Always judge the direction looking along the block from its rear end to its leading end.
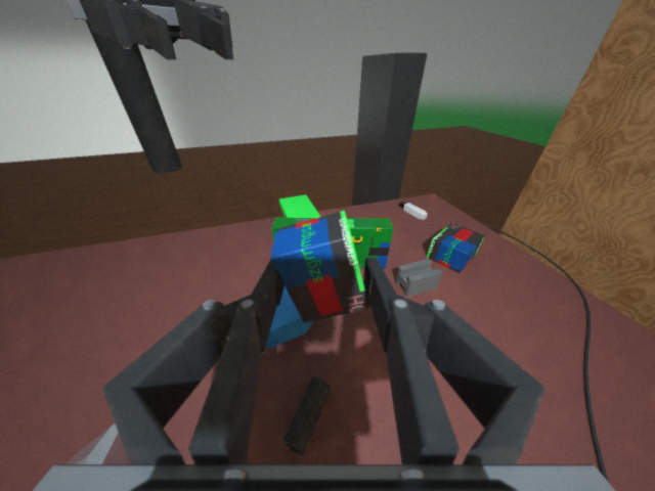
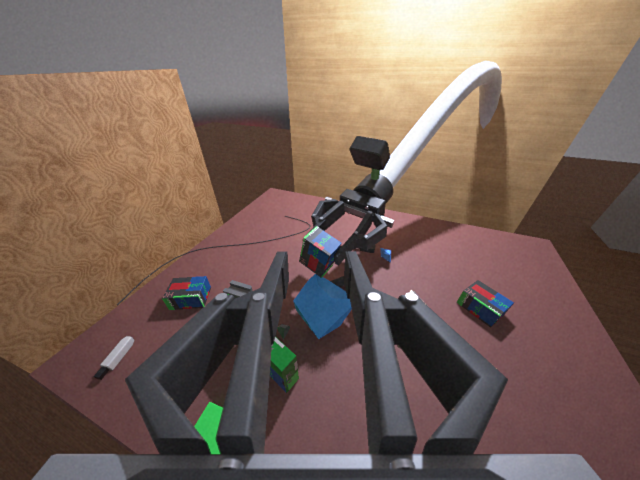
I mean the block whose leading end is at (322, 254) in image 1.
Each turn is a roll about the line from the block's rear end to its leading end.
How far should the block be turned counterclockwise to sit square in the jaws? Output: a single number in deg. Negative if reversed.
-15

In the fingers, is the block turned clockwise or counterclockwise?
counterclockwise

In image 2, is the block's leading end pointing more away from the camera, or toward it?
toward
